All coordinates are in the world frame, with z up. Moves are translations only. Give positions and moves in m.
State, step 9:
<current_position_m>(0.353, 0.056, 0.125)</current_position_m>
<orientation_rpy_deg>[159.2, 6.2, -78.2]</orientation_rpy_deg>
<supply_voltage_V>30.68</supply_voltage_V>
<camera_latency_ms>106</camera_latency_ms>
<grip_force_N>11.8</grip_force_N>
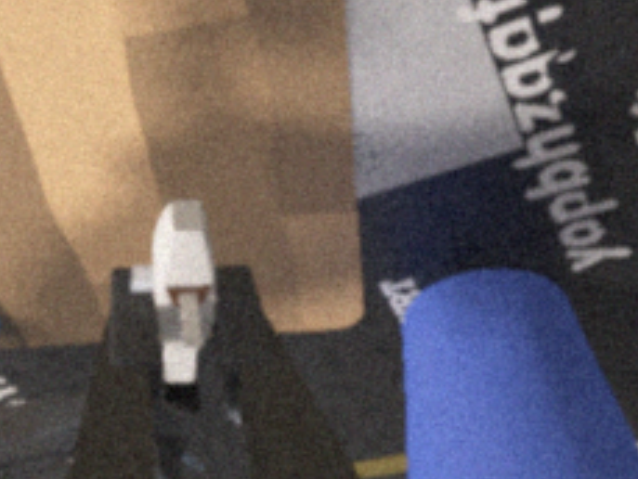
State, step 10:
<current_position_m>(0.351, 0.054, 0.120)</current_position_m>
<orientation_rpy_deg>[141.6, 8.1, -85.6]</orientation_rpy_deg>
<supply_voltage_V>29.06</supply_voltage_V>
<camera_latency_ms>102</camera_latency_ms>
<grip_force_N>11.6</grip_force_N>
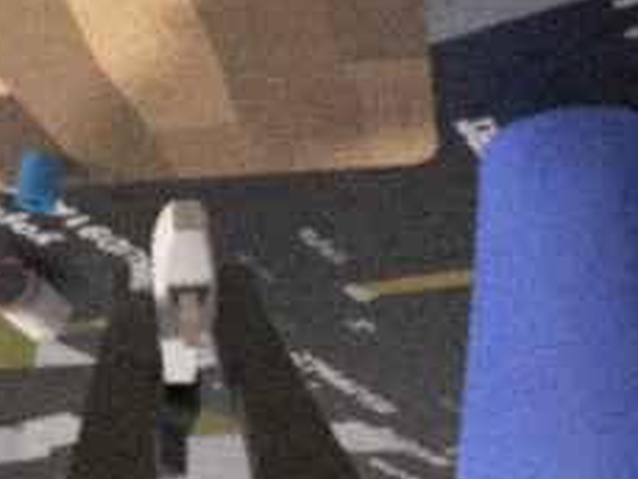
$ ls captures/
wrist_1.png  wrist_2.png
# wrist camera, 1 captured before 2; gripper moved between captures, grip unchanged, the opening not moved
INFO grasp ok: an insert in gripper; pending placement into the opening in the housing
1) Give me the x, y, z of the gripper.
(0.351, 0.054, 0.120)
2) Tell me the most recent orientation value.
[141.6, 8.1, -85.6]
